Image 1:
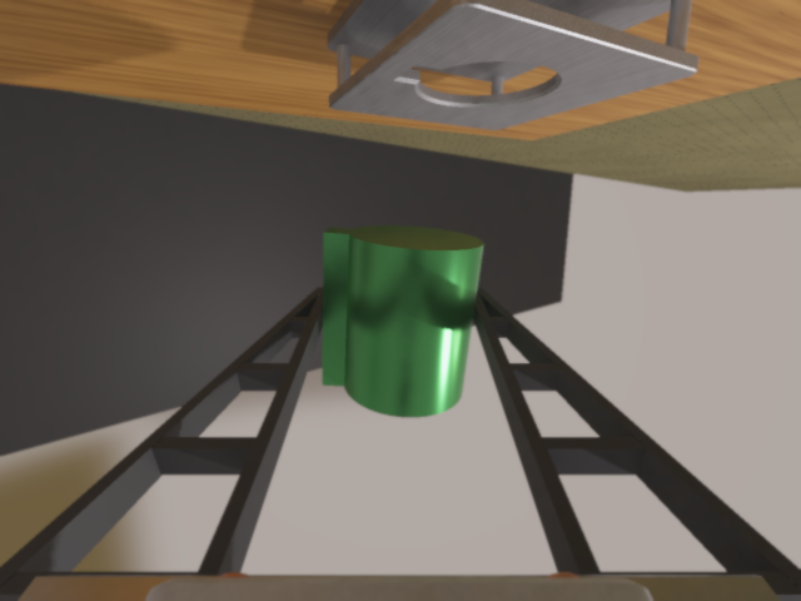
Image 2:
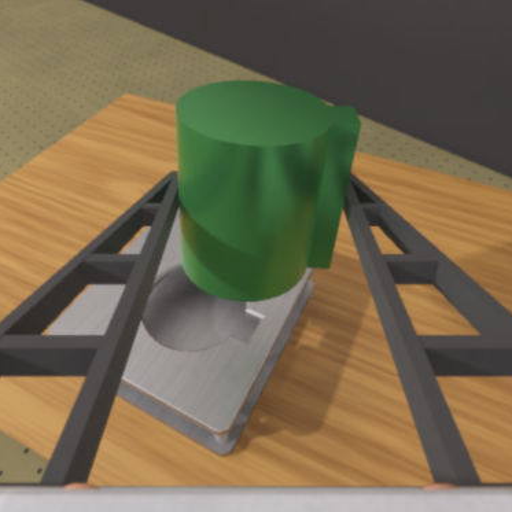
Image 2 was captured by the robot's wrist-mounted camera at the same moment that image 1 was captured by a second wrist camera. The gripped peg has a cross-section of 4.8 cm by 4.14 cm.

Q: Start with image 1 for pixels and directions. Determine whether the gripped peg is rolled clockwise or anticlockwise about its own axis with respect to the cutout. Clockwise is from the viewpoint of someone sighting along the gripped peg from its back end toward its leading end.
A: Anticlockwise
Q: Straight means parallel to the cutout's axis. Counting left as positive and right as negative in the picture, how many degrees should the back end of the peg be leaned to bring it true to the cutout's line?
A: -5°
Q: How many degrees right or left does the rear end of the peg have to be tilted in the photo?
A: 5° right.
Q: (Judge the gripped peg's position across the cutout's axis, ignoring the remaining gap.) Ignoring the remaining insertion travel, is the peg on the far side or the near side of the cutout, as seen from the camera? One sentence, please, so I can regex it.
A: It is on the near side.
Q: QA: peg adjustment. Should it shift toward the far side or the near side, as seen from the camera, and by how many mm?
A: Far side, 15 mm
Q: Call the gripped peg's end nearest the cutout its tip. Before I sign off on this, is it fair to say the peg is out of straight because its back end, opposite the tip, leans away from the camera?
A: Yes
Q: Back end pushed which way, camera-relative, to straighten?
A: Toward the camera.
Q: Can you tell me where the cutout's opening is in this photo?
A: (485, 88)
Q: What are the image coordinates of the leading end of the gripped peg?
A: (415, 236)
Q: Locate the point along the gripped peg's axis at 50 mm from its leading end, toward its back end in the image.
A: (403, 379)
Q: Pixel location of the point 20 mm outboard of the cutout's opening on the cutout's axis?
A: (482, 155)
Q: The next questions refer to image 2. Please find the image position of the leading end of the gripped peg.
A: (245, 253)
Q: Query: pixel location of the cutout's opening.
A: (195, 301)
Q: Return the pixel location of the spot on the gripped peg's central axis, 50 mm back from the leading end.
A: (254, 112)
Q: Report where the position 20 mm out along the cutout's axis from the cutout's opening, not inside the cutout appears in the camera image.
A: (190, 271)
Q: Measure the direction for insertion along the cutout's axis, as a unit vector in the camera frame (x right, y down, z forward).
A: [-0.01, 0.76, 0.65]
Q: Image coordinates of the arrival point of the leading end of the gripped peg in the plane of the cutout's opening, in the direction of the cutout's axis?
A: (247, 329)
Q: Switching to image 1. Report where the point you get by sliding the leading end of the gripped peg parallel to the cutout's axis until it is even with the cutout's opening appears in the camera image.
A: (418, 73)
